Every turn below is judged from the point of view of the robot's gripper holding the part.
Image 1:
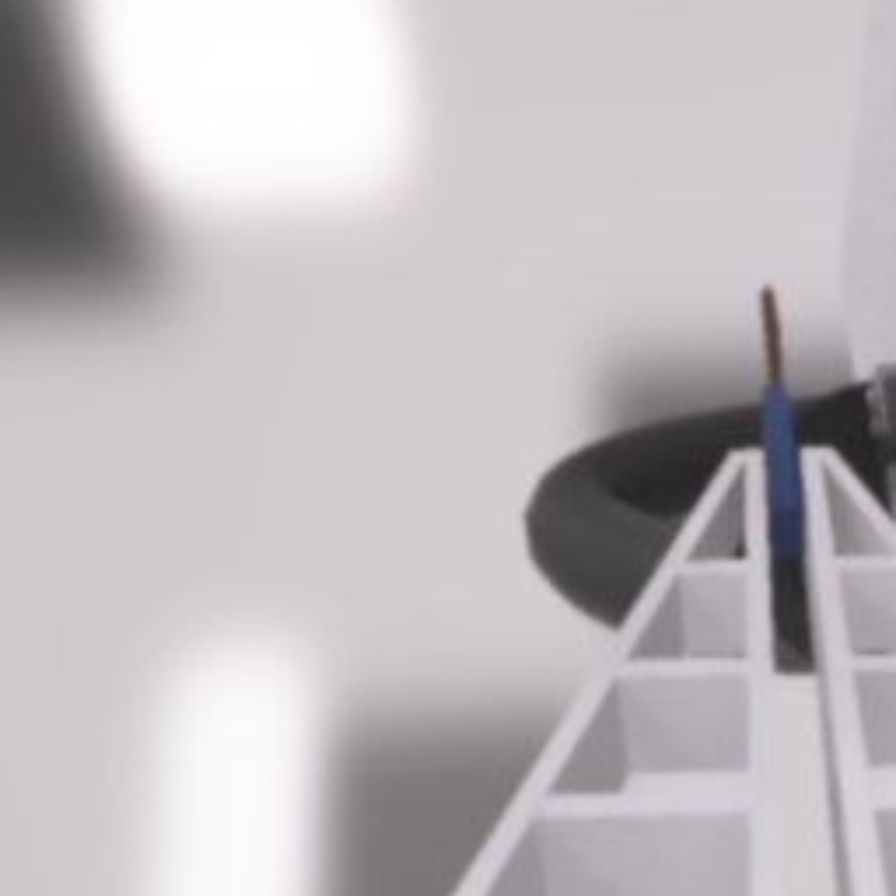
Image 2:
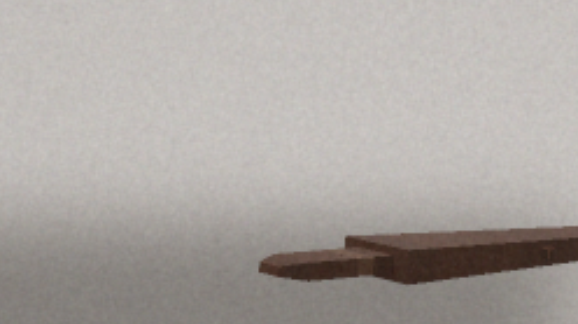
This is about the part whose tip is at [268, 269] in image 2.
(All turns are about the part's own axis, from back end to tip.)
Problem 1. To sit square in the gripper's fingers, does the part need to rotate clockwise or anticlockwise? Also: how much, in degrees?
9 degrees clockwise
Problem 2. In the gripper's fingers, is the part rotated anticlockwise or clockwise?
Anticlockwise
